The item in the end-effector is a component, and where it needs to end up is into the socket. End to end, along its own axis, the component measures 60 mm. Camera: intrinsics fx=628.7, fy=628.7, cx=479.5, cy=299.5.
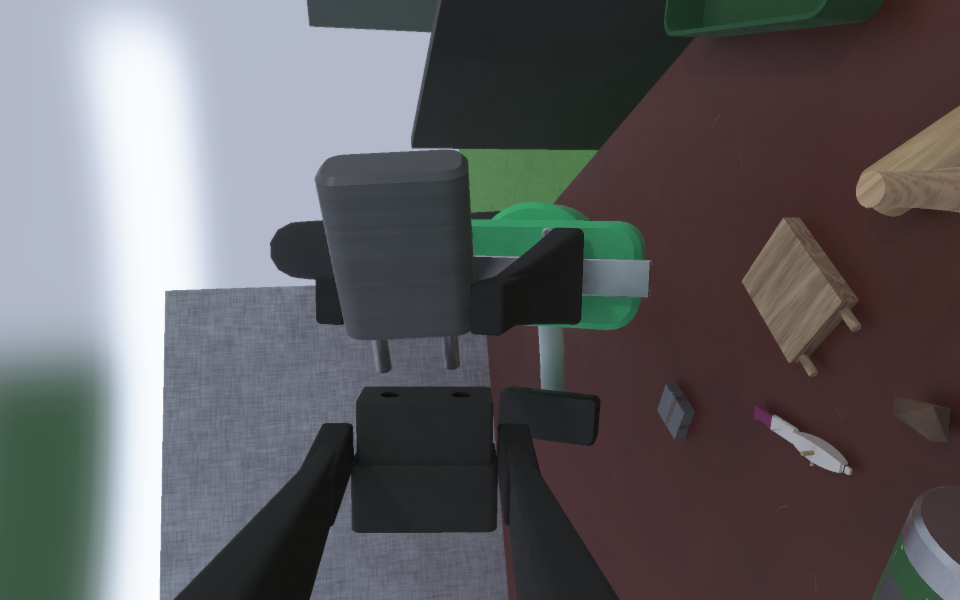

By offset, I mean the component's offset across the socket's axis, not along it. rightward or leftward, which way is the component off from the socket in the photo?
leftward
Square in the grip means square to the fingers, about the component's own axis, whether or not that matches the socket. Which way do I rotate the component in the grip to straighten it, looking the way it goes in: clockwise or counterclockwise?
clockwise
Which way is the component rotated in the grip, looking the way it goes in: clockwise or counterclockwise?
counterclockwise
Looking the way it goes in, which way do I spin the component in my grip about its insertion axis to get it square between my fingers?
Clockwise
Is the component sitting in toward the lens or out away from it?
out
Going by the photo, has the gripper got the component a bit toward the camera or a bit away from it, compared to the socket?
A bit away from the camera, 6.7 mm.
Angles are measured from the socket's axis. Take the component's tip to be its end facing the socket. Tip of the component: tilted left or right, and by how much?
Right by 5°
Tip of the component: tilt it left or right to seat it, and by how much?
Left by 5°
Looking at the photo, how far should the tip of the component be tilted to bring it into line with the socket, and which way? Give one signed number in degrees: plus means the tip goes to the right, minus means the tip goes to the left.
-5°
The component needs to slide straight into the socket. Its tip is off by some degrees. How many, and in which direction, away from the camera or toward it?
27 degrees, away from the camera.
